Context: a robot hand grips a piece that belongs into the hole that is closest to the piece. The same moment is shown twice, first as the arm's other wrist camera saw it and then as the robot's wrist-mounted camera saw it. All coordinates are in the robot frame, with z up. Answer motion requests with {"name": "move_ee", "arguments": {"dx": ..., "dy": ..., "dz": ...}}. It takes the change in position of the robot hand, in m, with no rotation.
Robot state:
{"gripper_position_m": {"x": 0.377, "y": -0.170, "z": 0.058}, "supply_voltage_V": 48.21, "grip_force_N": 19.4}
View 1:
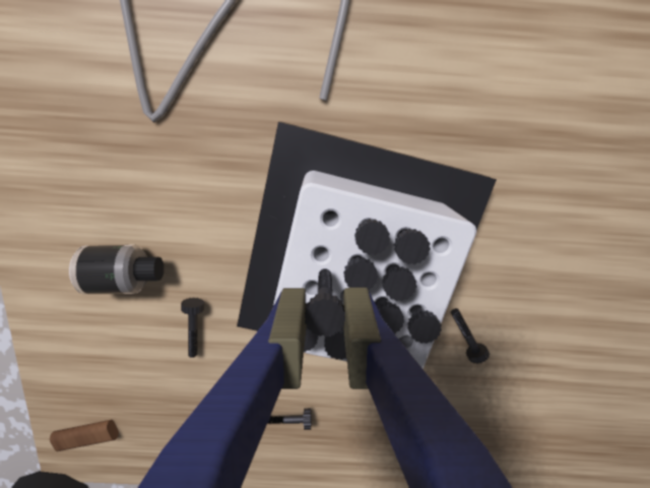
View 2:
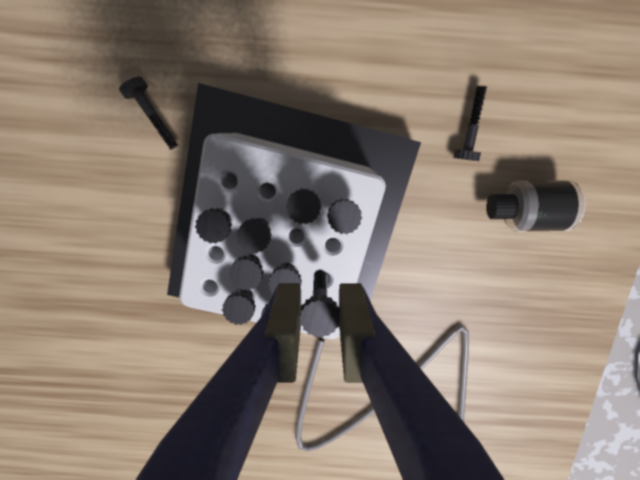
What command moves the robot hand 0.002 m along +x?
{"name": "move_ee", "arguments": {"dx": 0.002, "dy": 0.000, "dz": 0.000}}
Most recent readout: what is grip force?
19.4 N
